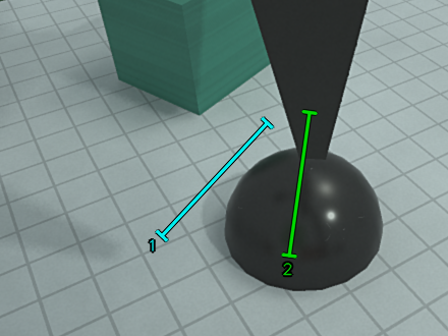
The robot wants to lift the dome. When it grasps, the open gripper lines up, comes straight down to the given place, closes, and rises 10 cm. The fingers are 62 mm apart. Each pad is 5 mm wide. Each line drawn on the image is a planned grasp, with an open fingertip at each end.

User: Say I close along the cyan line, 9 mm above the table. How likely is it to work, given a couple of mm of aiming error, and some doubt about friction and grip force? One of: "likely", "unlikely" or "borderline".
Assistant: unlikely
